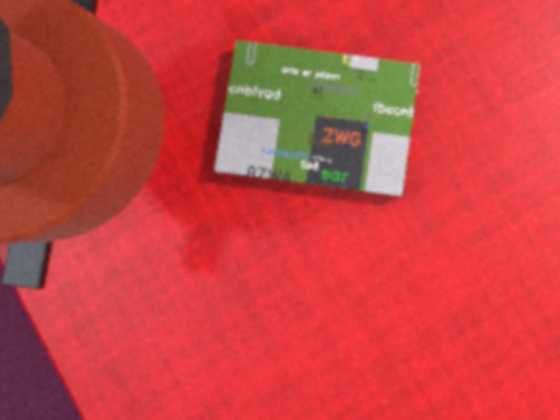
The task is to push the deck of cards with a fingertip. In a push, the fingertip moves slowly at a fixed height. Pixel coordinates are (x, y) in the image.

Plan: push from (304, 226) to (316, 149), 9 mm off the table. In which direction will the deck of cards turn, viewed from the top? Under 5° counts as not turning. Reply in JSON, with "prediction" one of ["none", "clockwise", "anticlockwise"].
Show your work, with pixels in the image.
In the image, it goes mostly up.
The center of mass is at (320, 119).
The push's line passes through the center of mass.
Pushing up, through the center of mass, slides it with almost no turn.
Answer: {"prediction": "none"}
